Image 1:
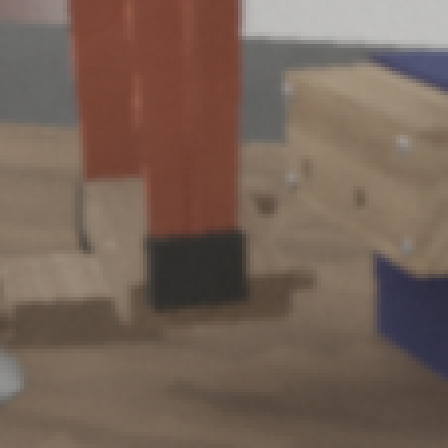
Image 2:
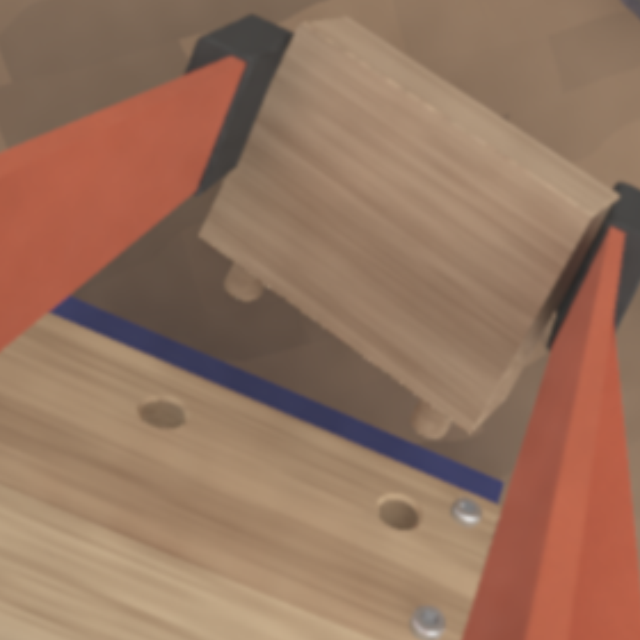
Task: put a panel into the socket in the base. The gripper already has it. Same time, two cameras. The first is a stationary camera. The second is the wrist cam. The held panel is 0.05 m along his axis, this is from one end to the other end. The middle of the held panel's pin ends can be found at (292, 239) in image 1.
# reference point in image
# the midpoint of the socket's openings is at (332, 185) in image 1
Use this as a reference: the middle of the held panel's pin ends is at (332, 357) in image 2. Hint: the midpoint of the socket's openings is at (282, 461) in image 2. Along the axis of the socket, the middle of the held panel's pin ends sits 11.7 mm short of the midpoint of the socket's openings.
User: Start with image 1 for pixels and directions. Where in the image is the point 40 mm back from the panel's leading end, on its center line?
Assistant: (142, 251)

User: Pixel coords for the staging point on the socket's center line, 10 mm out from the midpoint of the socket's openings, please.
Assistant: (296, 188)

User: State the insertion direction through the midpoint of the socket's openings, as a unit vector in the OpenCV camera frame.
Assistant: [0.95, -0.06, 0.29]

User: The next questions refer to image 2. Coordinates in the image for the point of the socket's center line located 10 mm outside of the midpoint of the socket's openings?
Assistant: (305, 410)

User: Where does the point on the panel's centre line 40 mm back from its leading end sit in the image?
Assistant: (434, 160)

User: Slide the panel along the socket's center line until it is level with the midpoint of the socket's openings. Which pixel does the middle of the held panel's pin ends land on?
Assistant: (307, 413)

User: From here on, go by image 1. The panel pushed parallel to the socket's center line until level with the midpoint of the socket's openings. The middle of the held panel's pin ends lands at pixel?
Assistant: (335, 234)

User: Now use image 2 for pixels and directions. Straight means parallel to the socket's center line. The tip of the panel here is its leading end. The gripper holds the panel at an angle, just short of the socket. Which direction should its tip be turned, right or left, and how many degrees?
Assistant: Right, 3.4 degrees

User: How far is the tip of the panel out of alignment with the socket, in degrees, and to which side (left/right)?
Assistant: 3.4 degrees, left

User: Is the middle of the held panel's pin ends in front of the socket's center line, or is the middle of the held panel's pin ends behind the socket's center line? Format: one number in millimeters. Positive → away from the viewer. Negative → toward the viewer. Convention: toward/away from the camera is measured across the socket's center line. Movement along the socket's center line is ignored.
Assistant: +13

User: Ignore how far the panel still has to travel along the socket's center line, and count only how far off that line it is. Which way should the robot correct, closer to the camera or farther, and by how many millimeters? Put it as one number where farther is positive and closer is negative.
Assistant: -13 mm

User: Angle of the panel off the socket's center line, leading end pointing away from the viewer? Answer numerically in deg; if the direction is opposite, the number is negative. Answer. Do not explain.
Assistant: +0.5

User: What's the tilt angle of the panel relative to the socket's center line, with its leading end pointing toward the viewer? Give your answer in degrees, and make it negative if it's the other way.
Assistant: -0.5

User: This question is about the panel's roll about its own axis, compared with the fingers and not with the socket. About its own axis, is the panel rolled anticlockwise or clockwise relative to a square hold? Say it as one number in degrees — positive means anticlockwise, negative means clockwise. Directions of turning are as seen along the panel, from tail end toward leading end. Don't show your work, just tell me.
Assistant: -15.6

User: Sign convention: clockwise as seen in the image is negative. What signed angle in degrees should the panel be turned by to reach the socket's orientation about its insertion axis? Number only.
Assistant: 15.5

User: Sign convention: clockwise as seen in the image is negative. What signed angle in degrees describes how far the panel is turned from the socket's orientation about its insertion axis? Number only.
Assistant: -15.5

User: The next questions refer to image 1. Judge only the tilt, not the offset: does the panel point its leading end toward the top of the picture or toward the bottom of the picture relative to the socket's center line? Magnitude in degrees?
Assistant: Down, 0.9°

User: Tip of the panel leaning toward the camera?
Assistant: Yes
